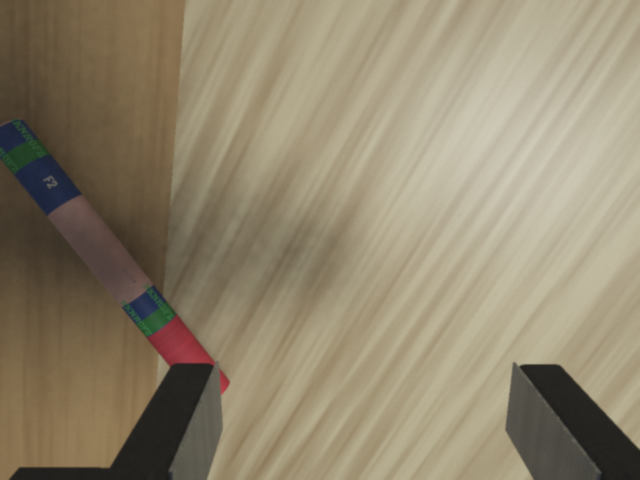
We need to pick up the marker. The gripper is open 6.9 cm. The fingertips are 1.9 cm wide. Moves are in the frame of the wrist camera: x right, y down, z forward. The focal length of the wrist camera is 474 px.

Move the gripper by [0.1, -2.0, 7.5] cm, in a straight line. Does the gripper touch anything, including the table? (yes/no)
no
